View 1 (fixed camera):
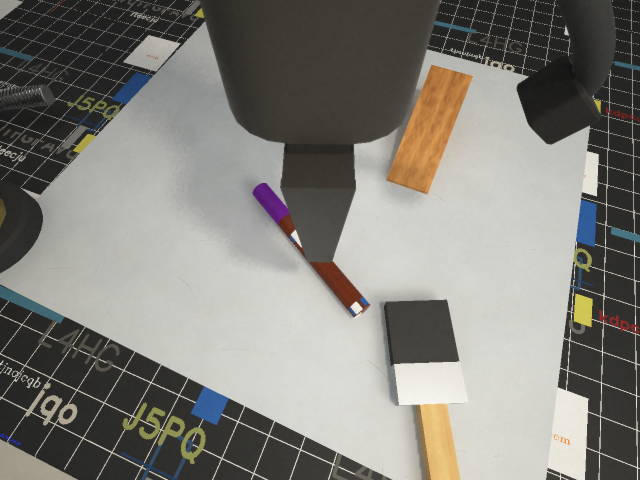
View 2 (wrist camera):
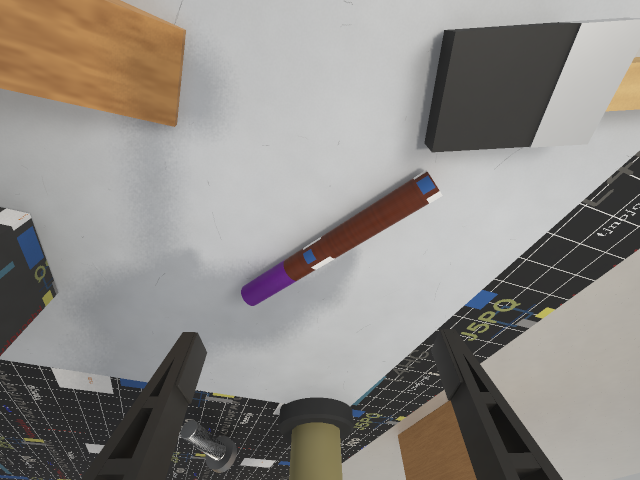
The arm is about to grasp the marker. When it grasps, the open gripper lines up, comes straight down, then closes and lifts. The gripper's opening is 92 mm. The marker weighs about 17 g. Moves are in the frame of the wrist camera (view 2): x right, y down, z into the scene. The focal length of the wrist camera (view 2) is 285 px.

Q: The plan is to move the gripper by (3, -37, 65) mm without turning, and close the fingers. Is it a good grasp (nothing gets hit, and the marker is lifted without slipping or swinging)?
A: Yes

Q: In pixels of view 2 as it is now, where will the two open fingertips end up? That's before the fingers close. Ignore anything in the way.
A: (251, 246) and (398, 244)

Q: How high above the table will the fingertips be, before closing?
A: 5 mm
